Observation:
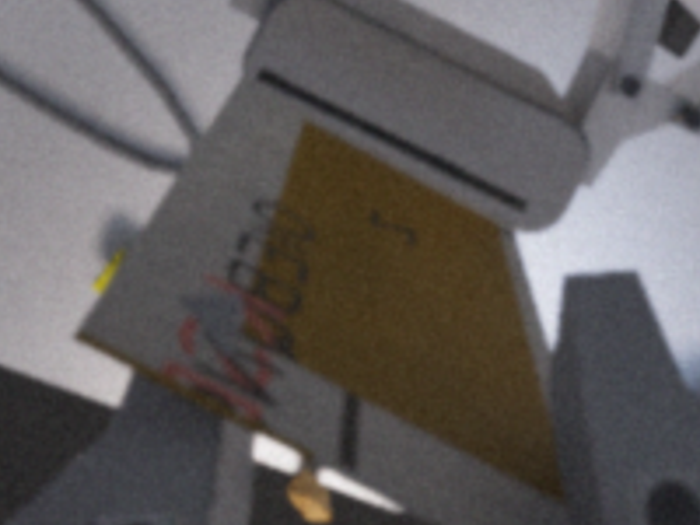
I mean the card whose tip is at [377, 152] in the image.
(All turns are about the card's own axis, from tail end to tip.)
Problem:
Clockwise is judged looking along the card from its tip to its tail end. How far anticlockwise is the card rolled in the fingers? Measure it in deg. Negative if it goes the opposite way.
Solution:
31
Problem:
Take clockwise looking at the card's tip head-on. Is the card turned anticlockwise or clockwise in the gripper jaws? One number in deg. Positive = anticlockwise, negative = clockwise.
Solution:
31
